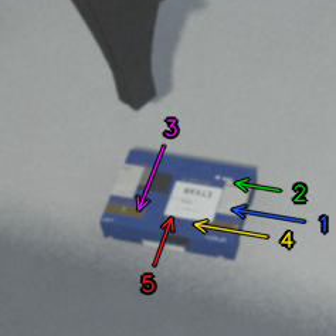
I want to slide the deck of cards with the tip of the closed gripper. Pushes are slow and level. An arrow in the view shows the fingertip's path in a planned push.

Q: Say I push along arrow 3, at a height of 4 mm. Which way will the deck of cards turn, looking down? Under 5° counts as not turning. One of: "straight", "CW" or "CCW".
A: CCW
